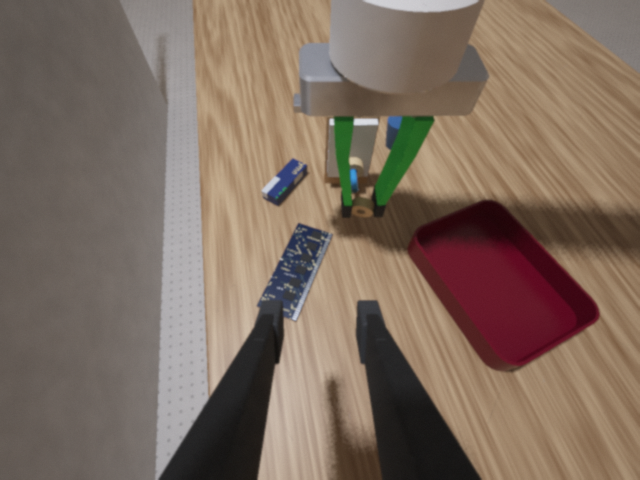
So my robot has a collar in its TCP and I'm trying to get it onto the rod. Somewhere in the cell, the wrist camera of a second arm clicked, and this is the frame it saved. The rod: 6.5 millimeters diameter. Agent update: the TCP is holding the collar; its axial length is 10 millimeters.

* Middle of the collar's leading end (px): (362, 202)
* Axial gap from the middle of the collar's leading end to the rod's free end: 1.45 cm
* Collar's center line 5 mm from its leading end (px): (362, 207)
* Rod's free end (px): (355, 191)
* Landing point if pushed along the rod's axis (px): (361, 191)
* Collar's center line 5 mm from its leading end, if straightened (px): (363, 207)
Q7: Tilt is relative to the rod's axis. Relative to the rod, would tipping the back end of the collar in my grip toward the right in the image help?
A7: Yes
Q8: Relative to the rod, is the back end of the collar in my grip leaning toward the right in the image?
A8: No
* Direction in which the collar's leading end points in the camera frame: [0.23, -0.91, 0.36]
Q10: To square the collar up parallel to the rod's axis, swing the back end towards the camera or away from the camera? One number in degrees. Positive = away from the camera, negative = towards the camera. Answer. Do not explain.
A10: -7.2
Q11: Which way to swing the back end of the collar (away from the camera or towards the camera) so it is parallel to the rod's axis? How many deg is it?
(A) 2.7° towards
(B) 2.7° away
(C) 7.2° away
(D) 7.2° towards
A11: D
